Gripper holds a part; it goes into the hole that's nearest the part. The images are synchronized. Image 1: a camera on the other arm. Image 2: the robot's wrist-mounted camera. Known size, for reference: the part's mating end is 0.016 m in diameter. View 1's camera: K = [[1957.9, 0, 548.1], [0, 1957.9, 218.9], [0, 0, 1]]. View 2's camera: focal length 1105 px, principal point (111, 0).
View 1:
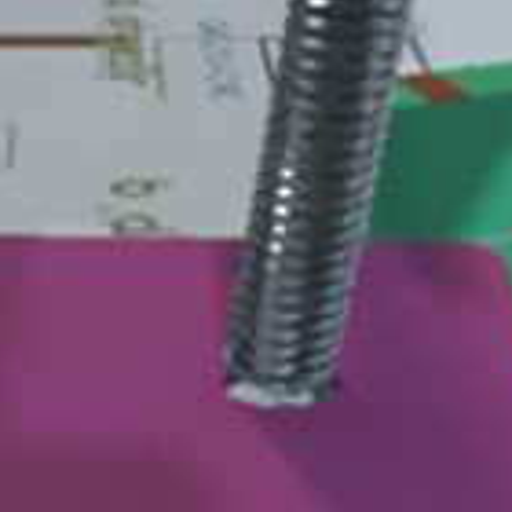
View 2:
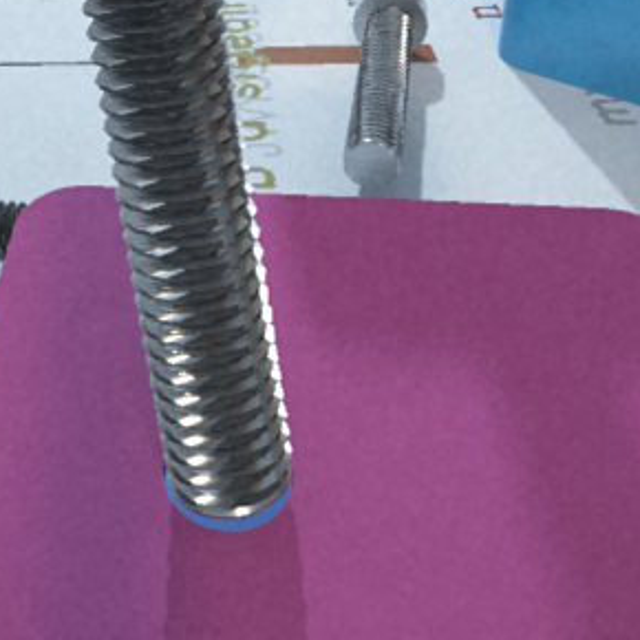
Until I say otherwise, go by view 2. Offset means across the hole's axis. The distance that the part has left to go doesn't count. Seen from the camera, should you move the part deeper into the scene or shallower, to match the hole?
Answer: Deeper
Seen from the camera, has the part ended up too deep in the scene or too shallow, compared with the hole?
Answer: Too shallow
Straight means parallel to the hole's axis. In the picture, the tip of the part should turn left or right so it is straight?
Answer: left
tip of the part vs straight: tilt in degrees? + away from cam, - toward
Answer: -12.6°
